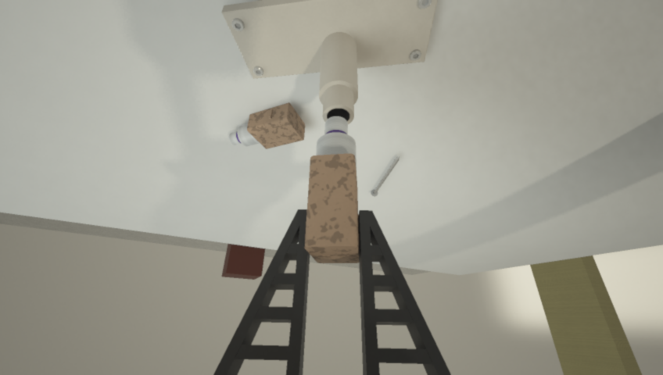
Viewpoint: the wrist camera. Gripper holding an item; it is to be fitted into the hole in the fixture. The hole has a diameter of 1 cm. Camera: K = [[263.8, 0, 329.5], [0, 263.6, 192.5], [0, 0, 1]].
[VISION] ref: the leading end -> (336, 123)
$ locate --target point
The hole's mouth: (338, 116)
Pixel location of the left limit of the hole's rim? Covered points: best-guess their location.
(326, 116)
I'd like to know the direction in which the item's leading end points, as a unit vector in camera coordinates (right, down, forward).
[0.02, -0.90, 0.44]
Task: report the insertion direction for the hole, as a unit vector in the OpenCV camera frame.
[0.02, -0.90, 0.44]
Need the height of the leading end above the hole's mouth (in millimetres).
6
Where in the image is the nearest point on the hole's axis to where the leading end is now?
(338, 128)
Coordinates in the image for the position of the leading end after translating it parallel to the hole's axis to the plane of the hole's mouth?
(336, 112)
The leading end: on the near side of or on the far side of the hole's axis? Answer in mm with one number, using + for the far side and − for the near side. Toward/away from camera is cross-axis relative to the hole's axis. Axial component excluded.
-2
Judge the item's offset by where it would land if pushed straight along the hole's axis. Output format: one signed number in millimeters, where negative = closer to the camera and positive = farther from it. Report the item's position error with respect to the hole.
-2
